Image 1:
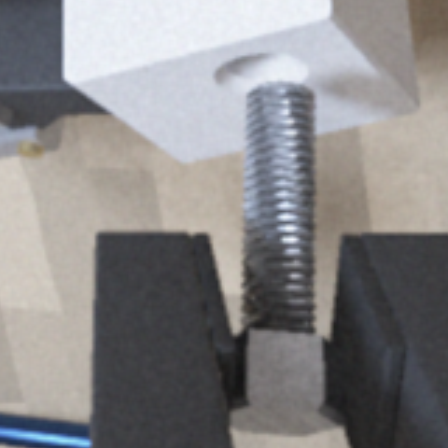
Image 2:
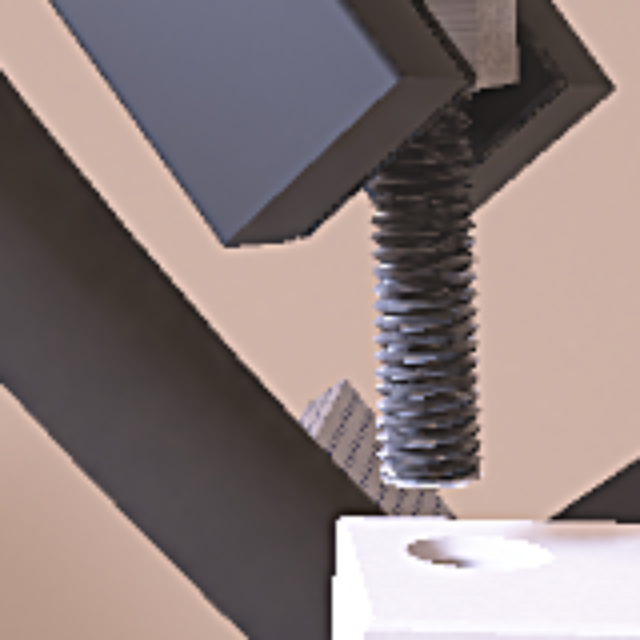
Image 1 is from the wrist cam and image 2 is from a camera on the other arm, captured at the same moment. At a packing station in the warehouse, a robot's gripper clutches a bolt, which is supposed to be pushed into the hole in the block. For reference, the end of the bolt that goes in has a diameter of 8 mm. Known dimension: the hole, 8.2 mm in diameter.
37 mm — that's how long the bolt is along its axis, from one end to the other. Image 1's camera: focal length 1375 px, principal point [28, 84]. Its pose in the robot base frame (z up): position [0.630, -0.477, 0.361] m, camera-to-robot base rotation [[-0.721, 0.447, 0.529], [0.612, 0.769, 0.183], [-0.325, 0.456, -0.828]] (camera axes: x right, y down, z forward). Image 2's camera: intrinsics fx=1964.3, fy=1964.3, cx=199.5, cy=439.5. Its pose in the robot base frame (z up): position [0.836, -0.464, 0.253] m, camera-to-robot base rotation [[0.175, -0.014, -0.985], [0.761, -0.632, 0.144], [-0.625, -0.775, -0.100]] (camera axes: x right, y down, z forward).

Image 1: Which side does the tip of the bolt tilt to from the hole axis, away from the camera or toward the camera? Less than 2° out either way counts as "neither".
Away
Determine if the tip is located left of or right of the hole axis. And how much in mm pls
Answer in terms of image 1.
2 mm right
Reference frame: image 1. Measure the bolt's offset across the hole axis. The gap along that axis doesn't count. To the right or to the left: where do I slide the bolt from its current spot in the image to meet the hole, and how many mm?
To the left, 2 mm
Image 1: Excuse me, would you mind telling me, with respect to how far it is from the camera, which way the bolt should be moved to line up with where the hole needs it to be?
Farther from the camera
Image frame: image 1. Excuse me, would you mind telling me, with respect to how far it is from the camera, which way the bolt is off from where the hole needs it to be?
Too near the camera
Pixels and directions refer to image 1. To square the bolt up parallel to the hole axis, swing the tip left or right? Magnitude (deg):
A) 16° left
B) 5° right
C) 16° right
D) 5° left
D
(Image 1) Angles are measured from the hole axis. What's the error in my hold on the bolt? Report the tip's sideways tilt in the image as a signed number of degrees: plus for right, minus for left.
5°
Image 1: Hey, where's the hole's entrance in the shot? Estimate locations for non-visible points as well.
[260, 74]
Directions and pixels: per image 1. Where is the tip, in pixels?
[280, 95]
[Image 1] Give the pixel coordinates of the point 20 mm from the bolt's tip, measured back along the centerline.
[278, 264]
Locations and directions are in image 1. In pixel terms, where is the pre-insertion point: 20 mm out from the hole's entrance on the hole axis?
[272, 237]
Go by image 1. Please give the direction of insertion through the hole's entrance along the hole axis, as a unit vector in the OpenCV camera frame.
[0.01, -0.90, 0.43]
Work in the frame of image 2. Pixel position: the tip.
[430, 477]
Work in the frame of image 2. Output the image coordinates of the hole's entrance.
[478, 552]
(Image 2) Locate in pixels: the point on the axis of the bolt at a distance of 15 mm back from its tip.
[424, 282]
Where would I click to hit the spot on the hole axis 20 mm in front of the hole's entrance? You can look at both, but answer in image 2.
[491, 285]
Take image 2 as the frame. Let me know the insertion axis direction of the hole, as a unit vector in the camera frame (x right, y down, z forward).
[-0.02, 0.99, 0.17]
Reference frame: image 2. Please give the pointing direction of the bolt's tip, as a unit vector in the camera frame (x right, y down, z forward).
[0.06, 0.97, 0.22]
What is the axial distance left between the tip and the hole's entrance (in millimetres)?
5
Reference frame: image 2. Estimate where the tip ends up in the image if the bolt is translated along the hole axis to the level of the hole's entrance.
[427, 540]
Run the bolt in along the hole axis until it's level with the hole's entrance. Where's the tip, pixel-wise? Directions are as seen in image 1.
[277, 56]
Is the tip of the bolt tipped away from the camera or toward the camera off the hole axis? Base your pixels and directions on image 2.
Away
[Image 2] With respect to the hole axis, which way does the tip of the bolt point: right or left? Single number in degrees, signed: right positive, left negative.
4
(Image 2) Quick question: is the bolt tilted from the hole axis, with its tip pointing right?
Yes
